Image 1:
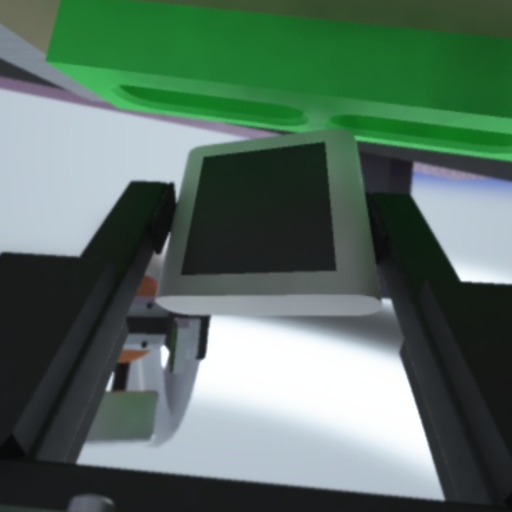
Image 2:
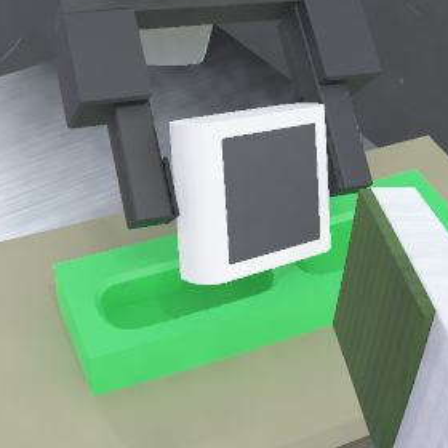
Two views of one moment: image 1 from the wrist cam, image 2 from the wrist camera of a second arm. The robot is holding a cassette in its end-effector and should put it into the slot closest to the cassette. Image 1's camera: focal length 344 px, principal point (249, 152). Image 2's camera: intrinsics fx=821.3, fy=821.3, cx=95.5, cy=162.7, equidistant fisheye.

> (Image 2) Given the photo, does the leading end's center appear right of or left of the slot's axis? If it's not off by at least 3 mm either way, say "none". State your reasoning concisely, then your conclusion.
Leading end at (259, 262), slot at (188, 284)
Gap along the axis ≈ 11.2 mm
Pushed straight in, it lands at (256, 286)
Its miss has a component of 67.1 px right
Scale that way ≈ 3.03 px/mm
Offset = 67.1 / 3.03 = 22.1 mm
Final answer: right

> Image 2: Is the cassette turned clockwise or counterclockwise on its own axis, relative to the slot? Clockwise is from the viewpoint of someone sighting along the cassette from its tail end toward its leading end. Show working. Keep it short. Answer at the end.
Across its leading end, its midline runs from (188, 282) to (320, 243)
Matched to the slot, that would run from (177, 276) to (334, 247)
So it's rolled about 15° counterclockwise
Final answer: counterclockwise

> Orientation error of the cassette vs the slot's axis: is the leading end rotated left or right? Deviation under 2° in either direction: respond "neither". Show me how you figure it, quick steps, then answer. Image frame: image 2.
Leading end at (259, 262)
30 mm back along its center line: (254, 169)
If it were straight, that would be at (267, 190)
The difference has a component of 12.9 px left
At about 3.26 px/mm, that's 12.9 / 3.26 = 4.0 mm
Its tail end leans asin(4.0 / 30) = 8° that way, so its leading end points right
Final answer: right

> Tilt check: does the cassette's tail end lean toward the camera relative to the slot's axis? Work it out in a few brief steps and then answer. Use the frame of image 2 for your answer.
If it were straight, the cassette would be seen about 45° from end-on
It's seen about 74° from end-on
Its tail end leans 74 - 45 = 29° away from the camera, so its leading end points toward the camera
Final answer: no

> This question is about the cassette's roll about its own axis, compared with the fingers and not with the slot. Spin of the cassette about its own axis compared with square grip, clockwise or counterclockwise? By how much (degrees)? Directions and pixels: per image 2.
counterclockwise, 15°

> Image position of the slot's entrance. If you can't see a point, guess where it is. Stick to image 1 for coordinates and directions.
(209, 107)

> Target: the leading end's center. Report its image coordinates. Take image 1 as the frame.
(268, 154)

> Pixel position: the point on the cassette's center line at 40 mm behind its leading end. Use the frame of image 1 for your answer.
(263, 274)

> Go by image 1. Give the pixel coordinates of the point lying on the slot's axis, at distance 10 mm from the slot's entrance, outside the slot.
(204, 137)

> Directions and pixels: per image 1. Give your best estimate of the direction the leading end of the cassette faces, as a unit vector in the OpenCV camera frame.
[0.07, -0.78, 0.62]

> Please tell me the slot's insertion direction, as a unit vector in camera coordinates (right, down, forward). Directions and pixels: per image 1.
[0.15, -0.98, 0.15]

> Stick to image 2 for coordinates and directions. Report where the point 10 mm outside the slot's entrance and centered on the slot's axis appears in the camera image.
(189, 263)

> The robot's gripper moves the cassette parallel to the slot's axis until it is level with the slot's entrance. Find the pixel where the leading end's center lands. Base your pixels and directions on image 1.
(273, 122)

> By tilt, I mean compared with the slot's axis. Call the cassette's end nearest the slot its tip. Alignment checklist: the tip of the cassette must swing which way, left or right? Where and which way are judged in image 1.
right

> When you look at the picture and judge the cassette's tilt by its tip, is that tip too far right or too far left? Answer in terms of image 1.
The tip is too far left.

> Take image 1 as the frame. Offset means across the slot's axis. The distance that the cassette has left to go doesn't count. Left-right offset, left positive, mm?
-21.5 mm

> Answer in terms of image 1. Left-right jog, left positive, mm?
21.5 mm
